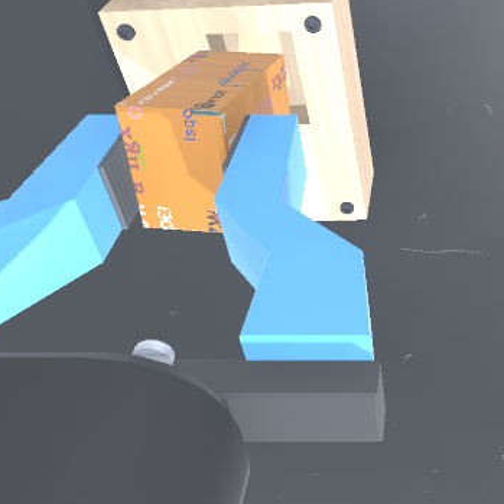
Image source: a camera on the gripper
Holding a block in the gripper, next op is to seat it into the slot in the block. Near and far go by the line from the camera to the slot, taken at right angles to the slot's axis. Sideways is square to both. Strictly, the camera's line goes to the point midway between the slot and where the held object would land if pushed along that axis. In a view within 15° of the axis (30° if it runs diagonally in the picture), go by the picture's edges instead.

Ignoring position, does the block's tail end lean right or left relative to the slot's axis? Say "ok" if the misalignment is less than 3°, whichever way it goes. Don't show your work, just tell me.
left
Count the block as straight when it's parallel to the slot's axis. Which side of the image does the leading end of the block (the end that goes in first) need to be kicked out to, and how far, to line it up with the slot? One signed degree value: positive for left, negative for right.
11°
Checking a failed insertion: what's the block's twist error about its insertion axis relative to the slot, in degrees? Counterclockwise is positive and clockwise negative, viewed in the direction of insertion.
-3°
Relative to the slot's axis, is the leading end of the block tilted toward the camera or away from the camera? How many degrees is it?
away, 6°
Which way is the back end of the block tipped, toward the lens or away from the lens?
Toward the lens
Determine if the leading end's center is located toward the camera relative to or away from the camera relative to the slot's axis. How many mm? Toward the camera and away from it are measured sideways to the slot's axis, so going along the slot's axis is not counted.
toward, 0.4 mm
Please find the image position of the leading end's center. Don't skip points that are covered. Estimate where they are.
(249, 104)
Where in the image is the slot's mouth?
(260, 81)
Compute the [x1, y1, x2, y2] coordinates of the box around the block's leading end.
[204, 52, 292, 153]
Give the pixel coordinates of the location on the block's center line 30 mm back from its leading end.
(196, 155)
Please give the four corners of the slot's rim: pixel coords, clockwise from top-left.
(205, 34), (290, 30), (310, 124), (233, 127)
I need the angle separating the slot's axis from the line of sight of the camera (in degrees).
34°
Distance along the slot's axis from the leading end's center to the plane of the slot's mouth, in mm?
12.3 mm
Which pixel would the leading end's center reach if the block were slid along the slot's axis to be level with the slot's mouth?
(260, 80)
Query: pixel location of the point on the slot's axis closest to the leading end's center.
(249, 105)
